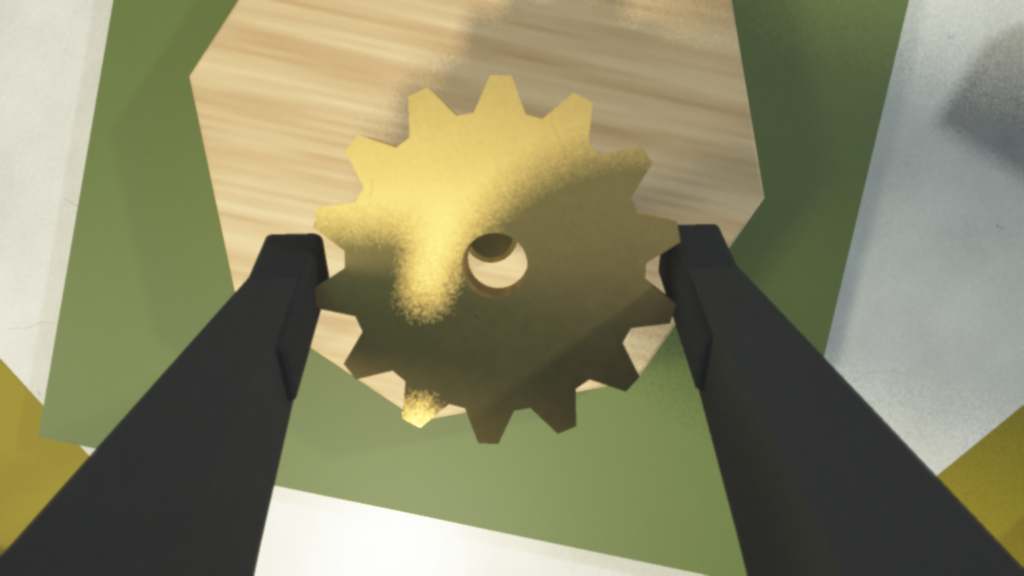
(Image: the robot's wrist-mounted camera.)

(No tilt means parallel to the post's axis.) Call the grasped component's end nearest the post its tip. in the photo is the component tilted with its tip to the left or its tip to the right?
right
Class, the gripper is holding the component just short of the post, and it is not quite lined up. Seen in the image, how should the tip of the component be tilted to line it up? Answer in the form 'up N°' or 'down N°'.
down 4°
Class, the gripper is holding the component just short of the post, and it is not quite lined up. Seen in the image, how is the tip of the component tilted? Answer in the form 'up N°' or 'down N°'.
up 4°
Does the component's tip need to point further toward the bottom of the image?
Yes
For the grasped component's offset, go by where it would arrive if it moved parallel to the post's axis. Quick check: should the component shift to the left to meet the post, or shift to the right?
It should shift to the left.
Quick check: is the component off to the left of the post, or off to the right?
It's off to the right.
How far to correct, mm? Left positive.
1.5 mm
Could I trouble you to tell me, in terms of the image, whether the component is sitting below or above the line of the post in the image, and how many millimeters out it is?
Below, 3.7 mm
